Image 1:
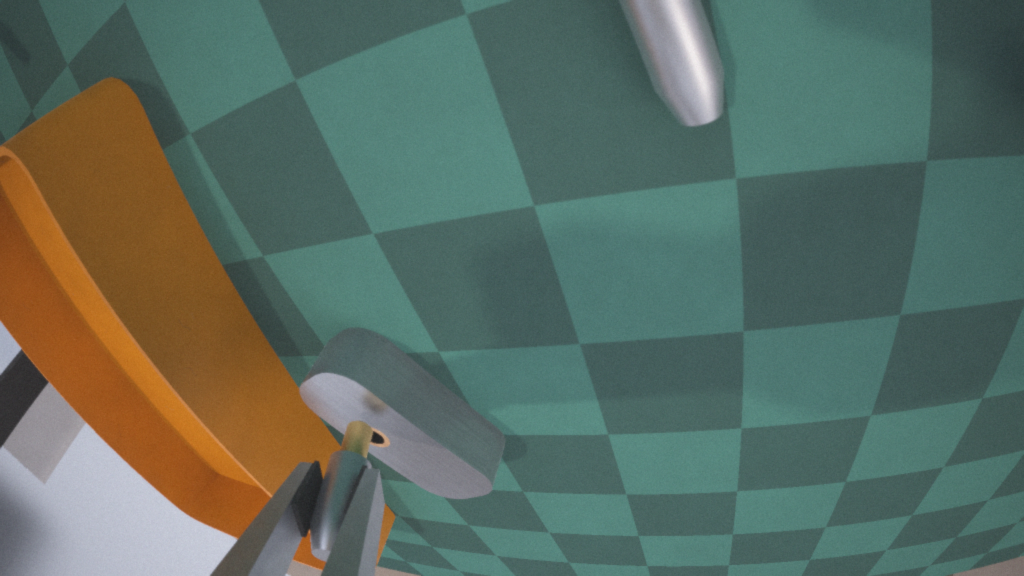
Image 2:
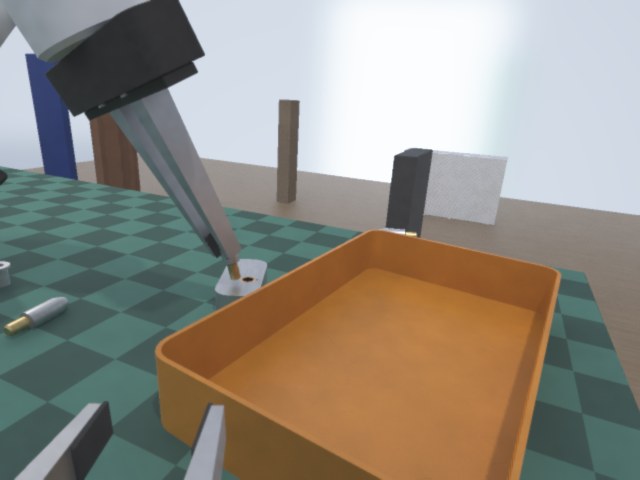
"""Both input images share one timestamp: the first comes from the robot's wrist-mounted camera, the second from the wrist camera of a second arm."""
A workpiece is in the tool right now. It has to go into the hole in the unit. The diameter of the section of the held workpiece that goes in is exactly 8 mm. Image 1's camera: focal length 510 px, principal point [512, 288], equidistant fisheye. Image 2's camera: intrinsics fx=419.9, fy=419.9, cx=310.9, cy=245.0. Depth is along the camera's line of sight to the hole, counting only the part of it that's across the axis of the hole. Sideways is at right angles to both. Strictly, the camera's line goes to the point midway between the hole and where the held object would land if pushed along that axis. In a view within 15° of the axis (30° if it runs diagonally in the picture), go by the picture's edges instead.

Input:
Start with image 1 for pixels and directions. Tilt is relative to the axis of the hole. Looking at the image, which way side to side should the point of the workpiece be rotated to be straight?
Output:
Right

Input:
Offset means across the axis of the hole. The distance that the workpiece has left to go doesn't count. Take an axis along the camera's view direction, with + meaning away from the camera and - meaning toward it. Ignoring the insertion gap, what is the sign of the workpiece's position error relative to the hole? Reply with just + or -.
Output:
-

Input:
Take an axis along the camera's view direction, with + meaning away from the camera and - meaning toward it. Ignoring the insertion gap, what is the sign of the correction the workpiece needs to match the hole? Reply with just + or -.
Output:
+

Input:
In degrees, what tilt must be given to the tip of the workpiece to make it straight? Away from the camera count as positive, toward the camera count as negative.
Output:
-11.5°

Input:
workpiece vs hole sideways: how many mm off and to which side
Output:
5 mm, left

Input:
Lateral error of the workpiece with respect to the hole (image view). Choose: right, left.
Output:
Left

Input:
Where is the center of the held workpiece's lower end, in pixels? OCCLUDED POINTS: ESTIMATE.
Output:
[360, 426]

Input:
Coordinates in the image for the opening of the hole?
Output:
[372, 436]

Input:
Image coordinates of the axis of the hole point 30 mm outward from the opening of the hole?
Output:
[336, 516]

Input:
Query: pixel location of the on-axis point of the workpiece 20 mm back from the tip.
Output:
[346, 480]

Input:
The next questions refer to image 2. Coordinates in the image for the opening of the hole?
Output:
[247, 279]

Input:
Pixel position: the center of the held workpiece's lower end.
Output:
[236, 279]

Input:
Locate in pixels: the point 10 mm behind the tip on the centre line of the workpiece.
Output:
[232, 266]

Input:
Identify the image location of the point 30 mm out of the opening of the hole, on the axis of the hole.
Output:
[247, 243]

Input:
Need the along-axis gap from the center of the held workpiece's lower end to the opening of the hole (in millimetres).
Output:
4

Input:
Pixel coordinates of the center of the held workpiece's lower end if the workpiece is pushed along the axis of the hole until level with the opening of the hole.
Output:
[236, 283]

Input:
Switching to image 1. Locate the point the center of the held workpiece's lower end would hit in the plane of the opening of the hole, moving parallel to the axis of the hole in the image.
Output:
[365, 417]

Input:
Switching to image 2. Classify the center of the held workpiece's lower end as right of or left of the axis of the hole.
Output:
Left
